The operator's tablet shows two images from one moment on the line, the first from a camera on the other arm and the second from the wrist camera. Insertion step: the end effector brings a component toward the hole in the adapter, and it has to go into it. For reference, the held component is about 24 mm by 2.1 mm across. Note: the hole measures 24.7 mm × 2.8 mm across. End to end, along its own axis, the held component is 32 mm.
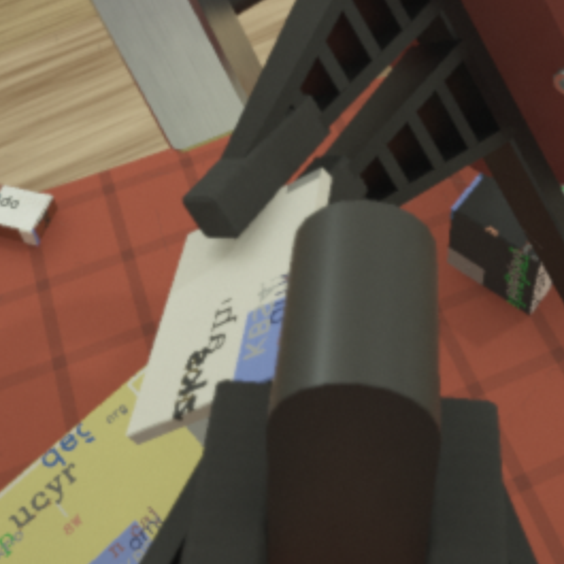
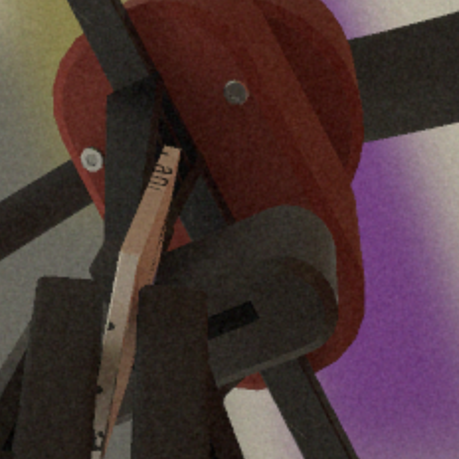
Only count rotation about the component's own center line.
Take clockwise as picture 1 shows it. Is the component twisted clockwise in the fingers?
no
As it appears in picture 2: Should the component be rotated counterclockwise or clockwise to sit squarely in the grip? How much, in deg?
counterclockwise, 6.8°
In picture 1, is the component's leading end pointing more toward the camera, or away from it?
toward
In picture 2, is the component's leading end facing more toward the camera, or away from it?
away
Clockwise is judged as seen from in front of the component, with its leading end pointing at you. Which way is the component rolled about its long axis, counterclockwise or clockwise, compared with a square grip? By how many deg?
counterclockwise, 6.8°
